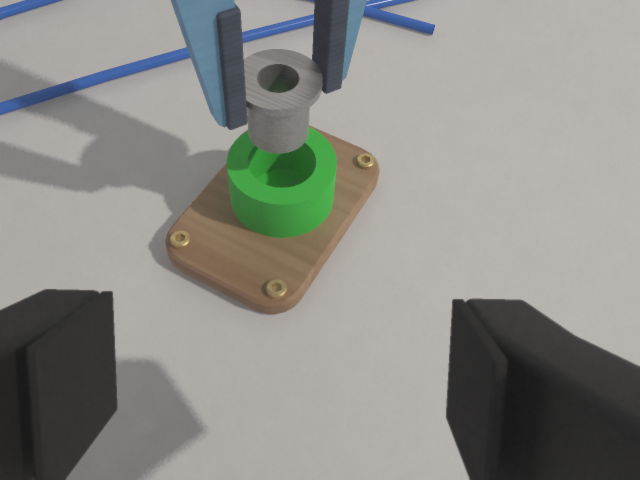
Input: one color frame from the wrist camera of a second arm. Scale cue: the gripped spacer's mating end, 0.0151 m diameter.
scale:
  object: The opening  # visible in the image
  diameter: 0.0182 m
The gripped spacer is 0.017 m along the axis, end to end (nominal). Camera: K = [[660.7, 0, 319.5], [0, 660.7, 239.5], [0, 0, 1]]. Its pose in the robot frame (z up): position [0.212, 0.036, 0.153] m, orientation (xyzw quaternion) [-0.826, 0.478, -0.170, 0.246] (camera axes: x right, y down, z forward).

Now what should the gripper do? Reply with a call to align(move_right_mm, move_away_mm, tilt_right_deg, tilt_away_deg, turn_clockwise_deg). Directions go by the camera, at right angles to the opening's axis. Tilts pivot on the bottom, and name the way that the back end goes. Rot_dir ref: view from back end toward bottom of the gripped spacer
align(0.8, 0.0, 0, 0, 0)

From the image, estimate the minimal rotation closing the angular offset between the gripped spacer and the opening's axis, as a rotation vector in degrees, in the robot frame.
[0, 0, 0]

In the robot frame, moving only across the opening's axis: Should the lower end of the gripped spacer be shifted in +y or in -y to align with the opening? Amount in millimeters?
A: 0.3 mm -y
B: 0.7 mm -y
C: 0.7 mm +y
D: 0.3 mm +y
B

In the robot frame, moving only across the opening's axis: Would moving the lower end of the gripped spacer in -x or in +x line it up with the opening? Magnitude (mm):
+x, 0.4 mm

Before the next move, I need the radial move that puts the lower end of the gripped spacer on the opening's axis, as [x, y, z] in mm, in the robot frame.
[0.4, -0.7, 0.0]
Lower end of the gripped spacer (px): (278, 130)
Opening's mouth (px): (282, 161)
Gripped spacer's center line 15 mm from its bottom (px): (278, 85)
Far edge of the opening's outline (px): (281, 135)
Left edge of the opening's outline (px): (247, 161)
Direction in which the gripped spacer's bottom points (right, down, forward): [-0.05, 0.57, 0.82]
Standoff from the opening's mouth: 11.3 mm
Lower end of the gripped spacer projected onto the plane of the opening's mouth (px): (278, 160)
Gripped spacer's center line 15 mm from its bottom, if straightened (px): (278, 85)
